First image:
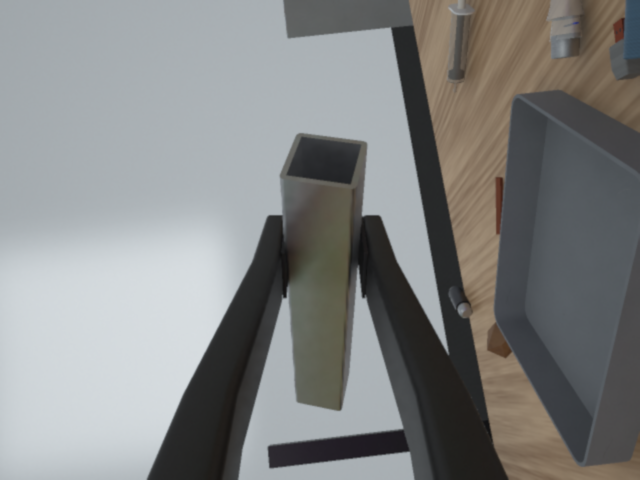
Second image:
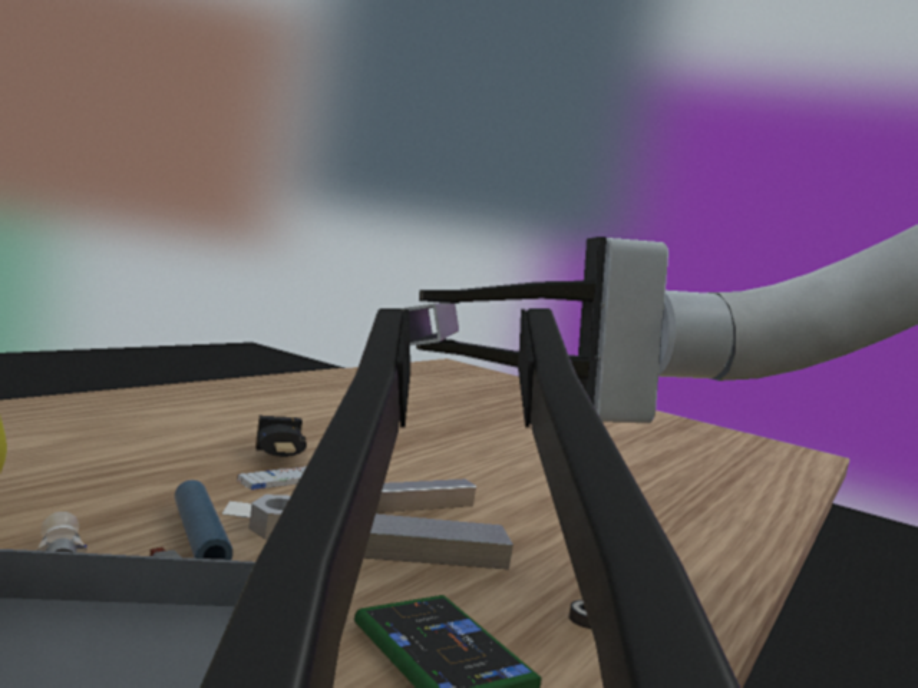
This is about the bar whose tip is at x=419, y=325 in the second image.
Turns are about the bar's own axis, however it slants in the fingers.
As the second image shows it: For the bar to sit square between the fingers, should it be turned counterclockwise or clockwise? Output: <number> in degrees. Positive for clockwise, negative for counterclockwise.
+12
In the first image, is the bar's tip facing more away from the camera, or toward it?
Away
